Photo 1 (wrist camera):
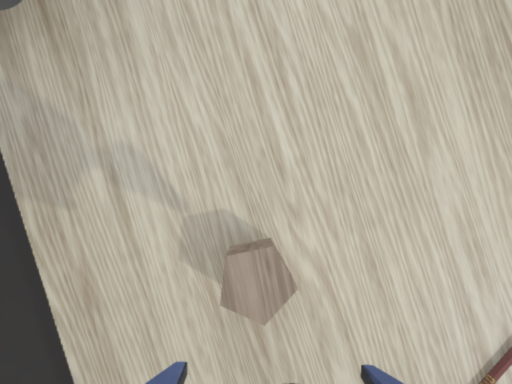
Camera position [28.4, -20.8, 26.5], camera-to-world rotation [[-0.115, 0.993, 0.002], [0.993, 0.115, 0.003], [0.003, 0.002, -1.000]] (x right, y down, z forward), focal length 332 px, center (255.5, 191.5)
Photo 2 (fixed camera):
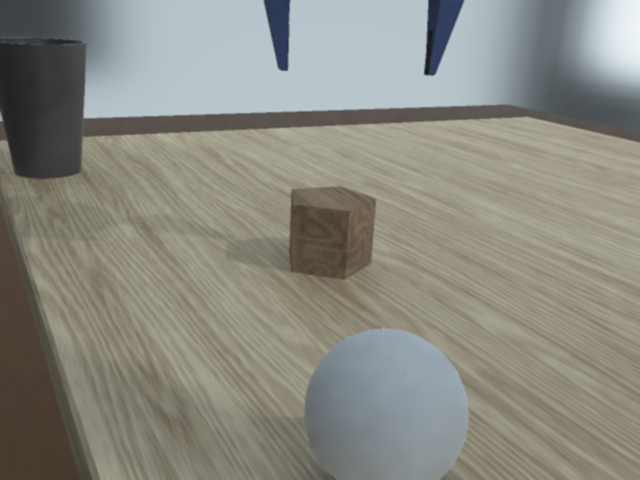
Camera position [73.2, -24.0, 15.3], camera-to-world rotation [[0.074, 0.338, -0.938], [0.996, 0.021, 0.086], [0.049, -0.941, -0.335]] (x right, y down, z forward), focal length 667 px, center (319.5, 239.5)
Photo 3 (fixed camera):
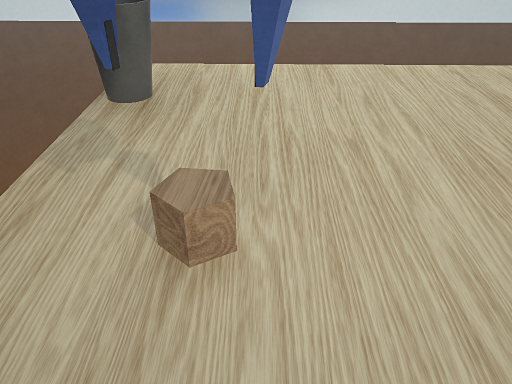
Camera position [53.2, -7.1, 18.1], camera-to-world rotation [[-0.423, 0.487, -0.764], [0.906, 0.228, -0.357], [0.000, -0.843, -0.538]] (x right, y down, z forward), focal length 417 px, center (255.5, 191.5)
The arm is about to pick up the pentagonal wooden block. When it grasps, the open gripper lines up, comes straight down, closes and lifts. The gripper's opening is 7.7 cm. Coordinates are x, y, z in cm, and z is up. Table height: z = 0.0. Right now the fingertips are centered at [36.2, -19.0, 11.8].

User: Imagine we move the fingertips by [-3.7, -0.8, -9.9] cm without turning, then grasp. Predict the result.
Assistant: It's held firmly, and lifts cleanly.
